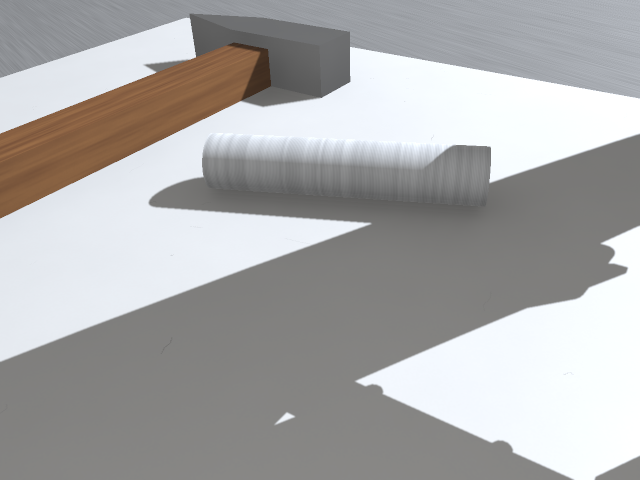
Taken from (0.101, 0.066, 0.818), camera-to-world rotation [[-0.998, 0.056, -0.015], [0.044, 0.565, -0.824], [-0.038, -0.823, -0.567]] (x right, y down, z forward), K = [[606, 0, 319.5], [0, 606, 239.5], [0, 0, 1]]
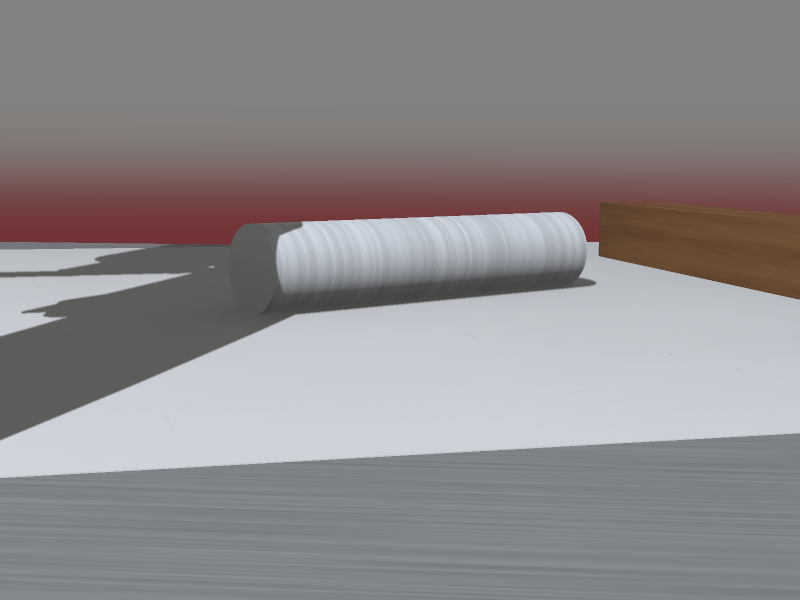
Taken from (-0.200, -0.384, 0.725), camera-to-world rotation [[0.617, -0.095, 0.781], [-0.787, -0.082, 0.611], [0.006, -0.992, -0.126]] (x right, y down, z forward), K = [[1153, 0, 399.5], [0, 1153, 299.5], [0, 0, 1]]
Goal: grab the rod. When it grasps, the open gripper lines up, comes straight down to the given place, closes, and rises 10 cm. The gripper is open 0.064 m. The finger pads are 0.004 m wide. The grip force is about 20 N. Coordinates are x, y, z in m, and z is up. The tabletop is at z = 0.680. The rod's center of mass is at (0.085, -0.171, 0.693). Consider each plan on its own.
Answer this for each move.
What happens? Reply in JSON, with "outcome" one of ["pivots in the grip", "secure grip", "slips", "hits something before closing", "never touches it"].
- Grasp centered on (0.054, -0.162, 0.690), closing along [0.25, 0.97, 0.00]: {"outcome": "secure grip"}
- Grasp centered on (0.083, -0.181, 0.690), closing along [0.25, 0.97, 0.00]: {"outcome": "secure grip"}
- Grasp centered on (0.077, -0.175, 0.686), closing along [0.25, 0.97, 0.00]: {"outcome": "secure grip"}
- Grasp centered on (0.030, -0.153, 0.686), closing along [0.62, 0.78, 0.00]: {"outcome": "slips"}
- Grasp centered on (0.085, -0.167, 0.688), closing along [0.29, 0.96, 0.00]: {"outcome": "secure grip"}
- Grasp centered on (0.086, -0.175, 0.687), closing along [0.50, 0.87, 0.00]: {"outcome": "secure grip"}
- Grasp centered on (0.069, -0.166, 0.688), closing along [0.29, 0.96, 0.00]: {"outcome": "secure grip"}
